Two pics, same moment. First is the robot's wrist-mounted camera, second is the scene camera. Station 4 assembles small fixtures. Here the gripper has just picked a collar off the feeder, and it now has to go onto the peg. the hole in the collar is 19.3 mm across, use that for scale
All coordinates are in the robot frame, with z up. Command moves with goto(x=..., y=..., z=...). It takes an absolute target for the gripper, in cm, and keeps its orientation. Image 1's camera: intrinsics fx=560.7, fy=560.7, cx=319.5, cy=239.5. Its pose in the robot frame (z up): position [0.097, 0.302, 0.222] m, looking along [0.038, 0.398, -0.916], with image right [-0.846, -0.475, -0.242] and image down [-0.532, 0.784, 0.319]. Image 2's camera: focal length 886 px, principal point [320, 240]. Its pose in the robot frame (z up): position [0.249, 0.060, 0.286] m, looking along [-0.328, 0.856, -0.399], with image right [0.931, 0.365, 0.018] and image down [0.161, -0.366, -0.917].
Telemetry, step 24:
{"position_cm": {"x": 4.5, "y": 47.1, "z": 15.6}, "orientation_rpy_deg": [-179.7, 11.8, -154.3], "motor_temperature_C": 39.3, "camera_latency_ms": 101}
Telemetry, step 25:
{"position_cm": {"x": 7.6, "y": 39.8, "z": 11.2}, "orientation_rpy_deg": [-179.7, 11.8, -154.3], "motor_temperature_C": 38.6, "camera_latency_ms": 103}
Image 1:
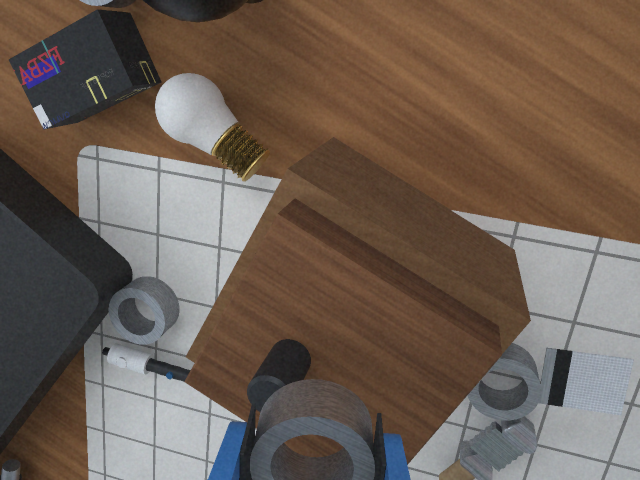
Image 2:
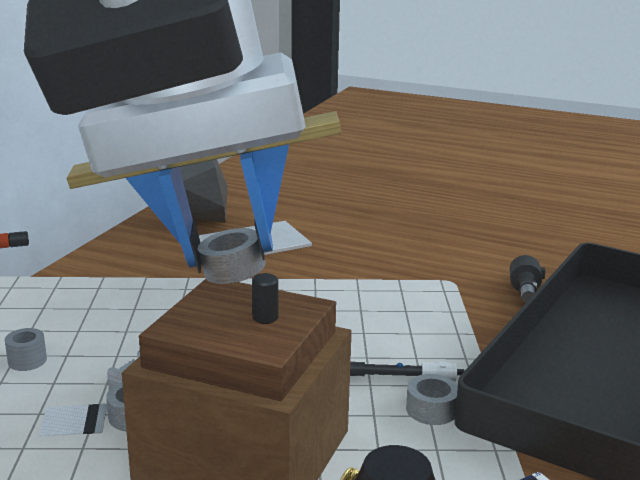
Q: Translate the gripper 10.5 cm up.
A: goto(x=7.6, y=39.8, z=21.7)
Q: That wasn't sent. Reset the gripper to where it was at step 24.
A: goto(x=4.5, y=47.1, z=15.6)
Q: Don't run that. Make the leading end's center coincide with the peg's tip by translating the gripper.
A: goto(x=9.0, y=40.1, z=10.9)
